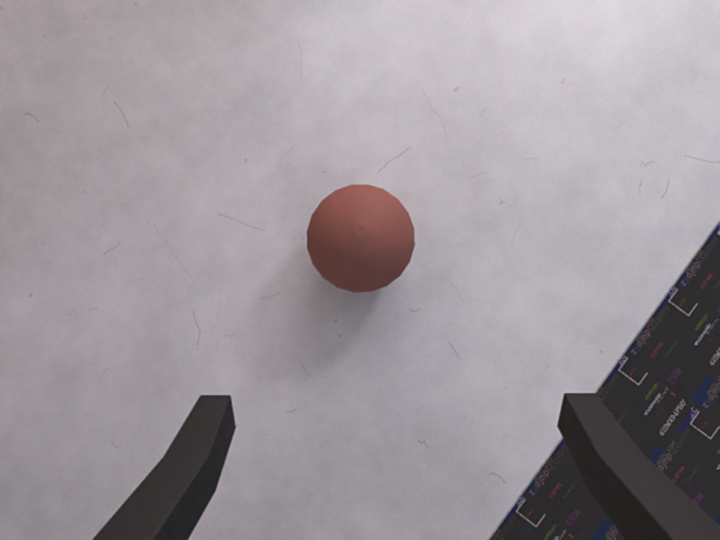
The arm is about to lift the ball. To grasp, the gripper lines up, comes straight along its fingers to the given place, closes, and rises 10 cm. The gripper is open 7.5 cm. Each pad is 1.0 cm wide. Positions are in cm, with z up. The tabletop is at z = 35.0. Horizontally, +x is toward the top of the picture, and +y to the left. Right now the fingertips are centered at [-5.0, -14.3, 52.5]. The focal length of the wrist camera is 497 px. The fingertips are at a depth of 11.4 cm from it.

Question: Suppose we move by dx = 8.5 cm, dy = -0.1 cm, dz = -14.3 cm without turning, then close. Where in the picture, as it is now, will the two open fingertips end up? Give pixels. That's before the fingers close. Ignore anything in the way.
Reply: [310, 190] and [452, 188]

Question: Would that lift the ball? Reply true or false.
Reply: false

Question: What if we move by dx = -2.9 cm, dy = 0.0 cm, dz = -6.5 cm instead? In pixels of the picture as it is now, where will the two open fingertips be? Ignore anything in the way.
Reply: [280, 454] and [490, 453]

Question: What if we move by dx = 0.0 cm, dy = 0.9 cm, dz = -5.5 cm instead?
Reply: [251, 376] and [472, 375]

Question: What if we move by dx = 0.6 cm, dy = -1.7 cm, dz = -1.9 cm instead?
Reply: [314, 376] and [596, 374]

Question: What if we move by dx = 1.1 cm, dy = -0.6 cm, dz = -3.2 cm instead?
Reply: [281, 350] and [536, 348]

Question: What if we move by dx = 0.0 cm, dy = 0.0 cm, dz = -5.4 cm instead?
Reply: [275, 377] and [497, 375]
